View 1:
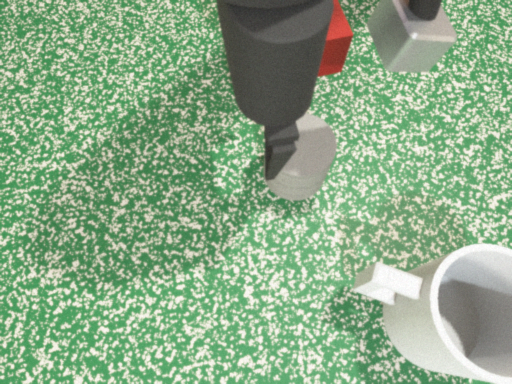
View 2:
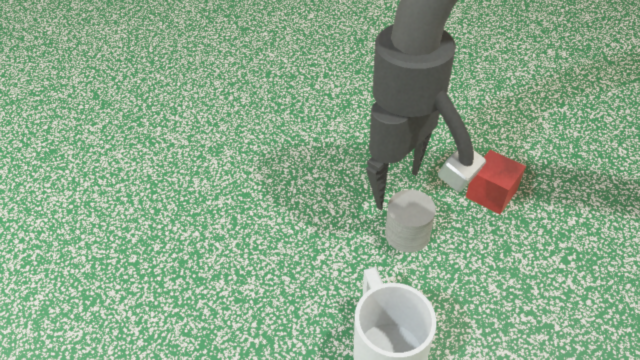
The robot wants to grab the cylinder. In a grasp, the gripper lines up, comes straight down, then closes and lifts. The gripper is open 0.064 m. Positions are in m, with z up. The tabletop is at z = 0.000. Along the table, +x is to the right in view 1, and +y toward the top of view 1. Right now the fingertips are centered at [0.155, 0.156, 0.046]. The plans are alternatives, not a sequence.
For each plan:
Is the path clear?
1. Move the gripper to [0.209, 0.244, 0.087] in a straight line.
No
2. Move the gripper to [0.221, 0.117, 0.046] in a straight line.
No
